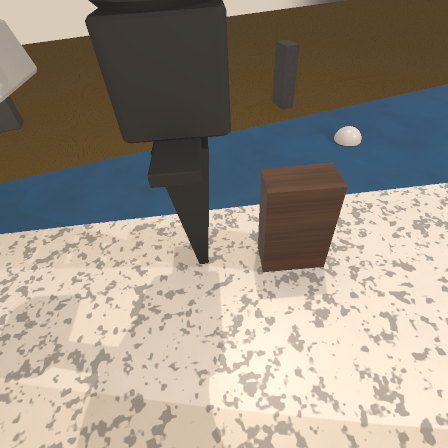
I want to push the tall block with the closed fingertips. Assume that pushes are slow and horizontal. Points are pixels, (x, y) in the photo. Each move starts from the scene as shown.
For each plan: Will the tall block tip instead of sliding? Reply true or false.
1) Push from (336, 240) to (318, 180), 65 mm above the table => true
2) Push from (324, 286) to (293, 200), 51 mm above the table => true
